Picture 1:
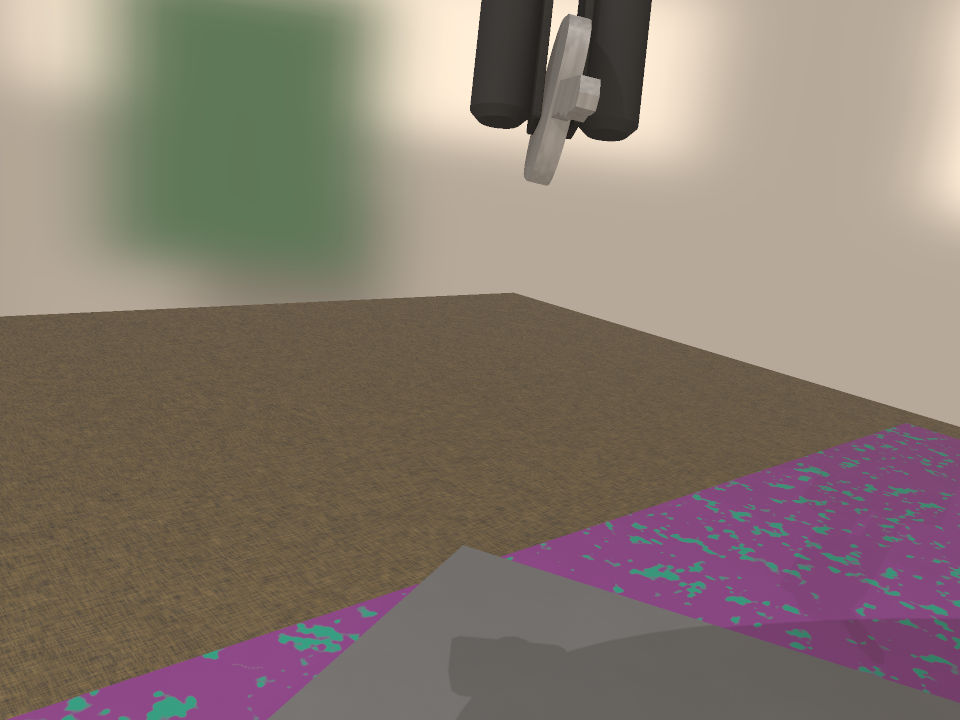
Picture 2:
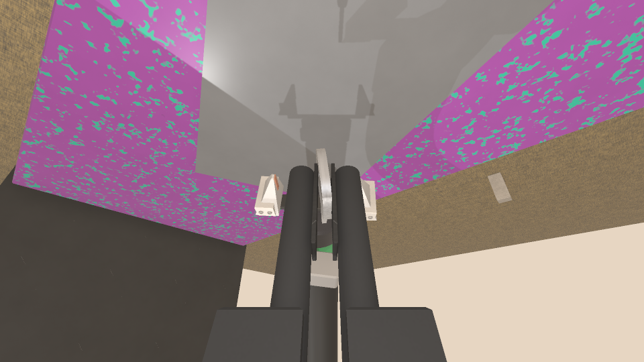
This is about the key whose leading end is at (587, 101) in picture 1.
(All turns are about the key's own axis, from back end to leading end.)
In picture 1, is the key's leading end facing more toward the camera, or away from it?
Toward

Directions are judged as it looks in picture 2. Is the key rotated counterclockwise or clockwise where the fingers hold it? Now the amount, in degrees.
Counterclockwise, 7 degrees

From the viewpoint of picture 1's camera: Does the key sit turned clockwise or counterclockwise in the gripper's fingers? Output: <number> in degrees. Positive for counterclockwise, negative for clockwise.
-7

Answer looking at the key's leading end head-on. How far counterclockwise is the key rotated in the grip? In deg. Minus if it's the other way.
-7
